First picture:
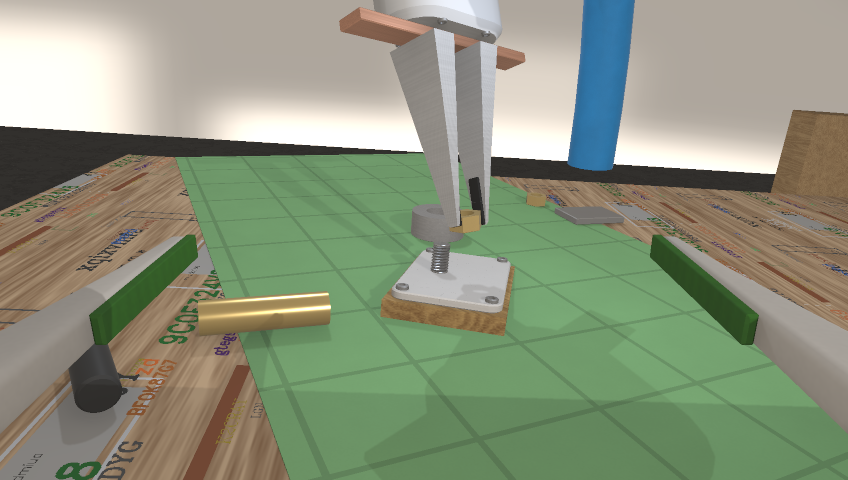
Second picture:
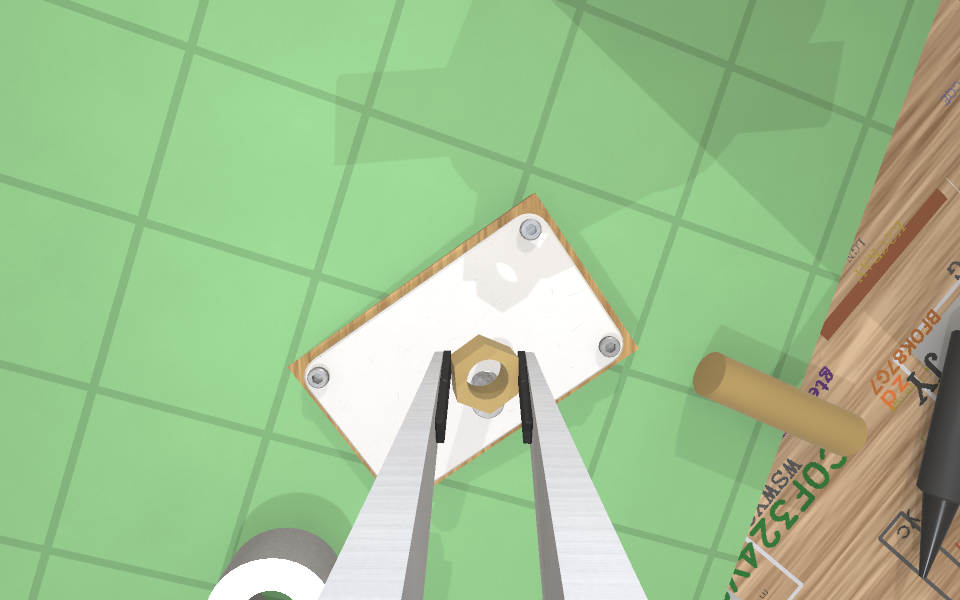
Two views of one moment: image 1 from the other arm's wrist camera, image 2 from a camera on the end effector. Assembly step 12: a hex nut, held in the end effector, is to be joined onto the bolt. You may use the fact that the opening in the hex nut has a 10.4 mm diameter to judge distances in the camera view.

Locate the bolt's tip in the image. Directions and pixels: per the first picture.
(441, 243)
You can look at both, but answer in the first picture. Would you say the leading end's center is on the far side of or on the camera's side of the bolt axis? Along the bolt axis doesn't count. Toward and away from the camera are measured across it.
camera's side
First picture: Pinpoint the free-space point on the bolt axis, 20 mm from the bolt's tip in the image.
(445, 208)
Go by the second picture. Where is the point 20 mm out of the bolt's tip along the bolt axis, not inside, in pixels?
(491, 431)
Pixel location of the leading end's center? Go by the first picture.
(465, 228)
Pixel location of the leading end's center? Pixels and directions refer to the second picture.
(481, 367)
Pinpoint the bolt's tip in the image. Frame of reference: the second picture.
(488, 402)
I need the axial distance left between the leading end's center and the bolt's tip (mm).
11.3 mm
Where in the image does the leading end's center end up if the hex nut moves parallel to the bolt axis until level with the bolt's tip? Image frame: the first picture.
(463, 249)
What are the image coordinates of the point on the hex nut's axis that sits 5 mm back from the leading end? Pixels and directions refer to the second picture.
(485, 374)
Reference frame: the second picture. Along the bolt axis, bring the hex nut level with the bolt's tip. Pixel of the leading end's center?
(479, 356)
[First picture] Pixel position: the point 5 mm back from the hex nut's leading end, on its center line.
(464, 219)
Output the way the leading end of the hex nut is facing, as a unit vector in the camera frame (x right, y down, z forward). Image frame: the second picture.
[-0.19, -0.21, 0.96]
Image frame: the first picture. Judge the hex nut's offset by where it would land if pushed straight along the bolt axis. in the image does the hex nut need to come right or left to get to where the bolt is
left
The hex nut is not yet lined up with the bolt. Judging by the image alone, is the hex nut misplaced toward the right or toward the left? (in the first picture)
Toward the right
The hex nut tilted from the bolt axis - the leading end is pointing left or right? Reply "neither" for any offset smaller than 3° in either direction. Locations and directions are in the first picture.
right
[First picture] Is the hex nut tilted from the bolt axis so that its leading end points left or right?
right
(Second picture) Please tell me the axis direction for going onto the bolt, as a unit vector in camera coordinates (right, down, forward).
[-0.03, -0.14, 0.99]
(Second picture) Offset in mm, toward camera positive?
14.1 mm
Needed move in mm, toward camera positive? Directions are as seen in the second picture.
-14.1 mm
